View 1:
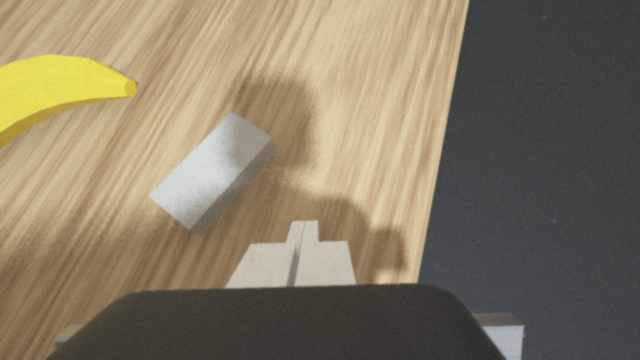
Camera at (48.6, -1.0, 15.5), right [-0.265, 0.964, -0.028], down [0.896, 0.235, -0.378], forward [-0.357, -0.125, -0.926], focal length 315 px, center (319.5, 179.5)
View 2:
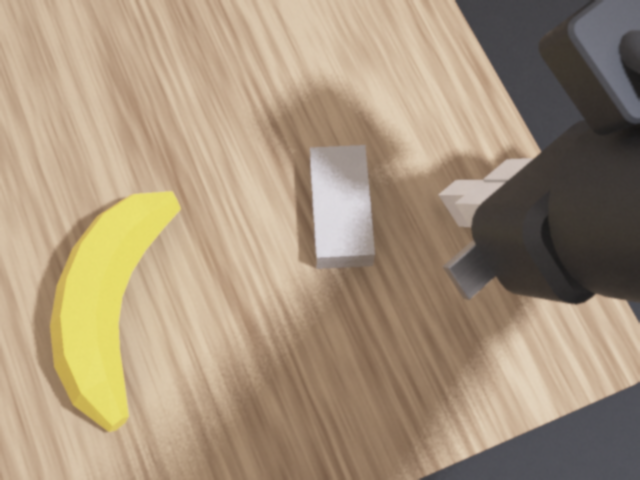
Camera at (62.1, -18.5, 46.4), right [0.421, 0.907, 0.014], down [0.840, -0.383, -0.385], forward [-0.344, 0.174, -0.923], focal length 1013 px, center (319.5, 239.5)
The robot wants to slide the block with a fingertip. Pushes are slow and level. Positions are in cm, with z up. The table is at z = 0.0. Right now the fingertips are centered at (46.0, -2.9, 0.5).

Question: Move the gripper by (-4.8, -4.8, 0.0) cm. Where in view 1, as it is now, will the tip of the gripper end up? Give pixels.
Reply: (248, 133)

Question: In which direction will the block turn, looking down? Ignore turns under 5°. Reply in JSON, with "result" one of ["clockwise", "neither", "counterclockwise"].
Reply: {"result": "counterclockwise"}

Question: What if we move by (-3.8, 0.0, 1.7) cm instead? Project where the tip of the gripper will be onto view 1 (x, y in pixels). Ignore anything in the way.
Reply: (326, 154)

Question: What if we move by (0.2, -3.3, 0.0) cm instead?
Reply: (240, 226)
